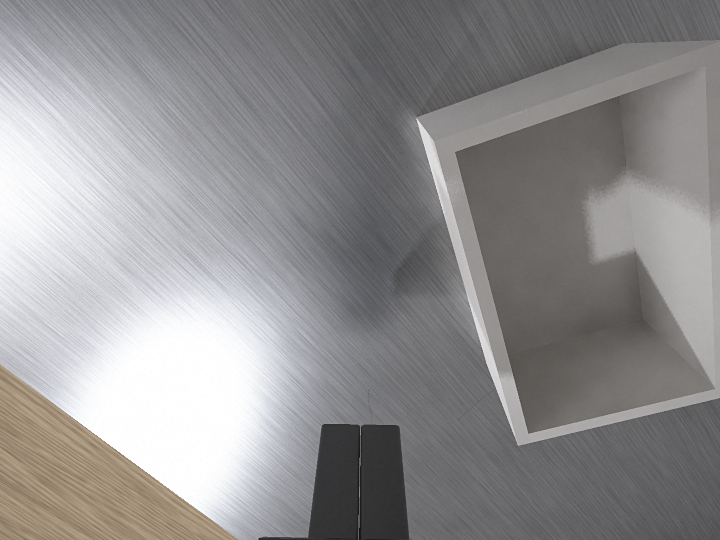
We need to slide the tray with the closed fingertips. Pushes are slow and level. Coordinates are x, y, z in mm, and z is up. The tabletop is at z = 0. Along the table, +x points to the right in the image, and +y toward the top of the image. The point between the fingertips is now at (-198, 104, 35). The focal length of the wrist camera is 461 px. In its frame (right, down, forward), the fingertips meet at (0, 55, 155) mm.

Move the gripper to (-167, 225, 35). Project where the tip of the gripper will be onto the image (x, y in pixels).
(501, 30)

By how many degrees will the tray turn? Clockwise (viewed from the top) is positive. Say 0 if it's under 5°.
22

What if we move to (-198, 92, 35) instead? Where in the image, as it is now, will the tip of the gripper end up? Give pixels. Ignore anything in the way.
(362, 459)

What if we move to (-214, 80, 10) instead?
(323, 431)

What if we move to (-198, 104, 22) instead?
(360, 403)
